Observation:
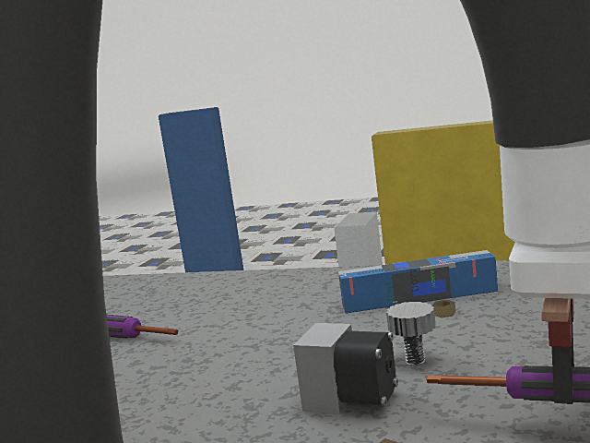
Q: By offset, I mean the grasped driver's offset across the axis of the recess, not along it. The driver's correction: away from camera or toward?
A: Away from the camera.
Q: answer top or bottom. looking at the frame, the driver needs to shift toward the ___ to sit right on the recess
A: top
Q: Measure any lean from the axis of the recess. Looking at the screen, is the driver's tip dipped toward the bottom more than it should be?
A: Yes
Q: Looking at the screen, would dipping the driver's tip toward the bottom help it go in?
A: No
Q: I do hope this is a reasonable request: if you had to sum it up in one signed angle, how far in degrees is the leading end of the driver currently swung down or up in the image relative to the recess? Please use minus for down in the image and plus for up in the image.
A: -2°
